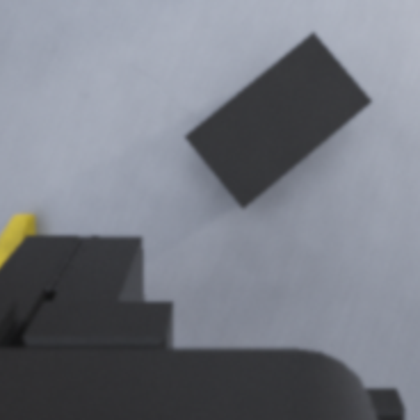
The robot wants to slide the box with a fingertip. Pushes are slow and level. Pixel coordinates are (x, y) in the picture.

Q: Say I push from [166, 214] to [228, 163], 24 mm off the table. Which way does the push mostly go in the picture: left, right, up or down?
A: right

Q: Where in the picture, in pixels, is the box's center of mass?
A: [274, 124]

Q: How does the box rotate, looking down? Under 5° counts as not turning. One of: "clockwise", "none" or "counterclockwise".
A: none
